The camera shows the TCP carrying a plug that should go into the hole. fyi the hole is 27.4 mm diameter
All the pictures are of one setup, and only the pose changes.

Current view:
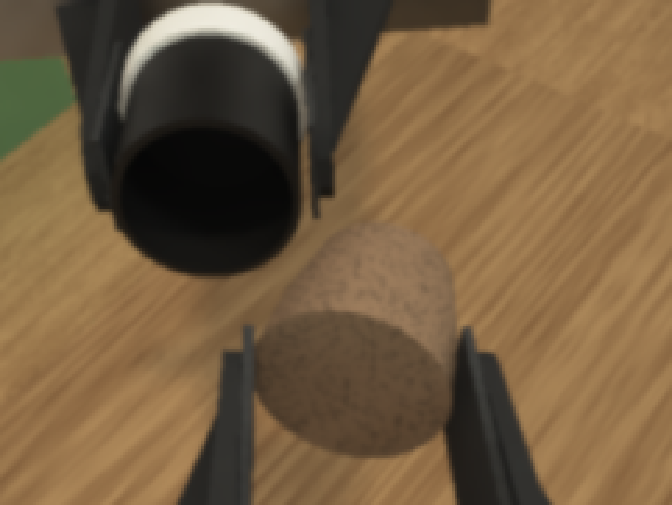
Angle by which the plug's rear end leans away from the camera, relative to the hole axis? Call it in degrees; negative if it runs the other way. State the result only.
-2
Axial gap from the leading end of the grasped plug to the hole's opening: 10.2 mm

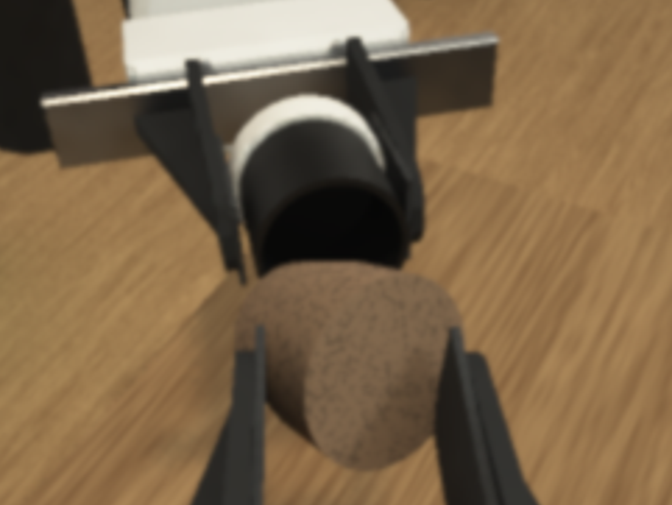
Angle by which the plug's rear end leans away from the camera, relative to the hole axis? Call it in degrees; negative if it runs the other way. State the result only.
-10
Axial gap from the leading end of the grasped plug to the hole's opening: 29.8 mm
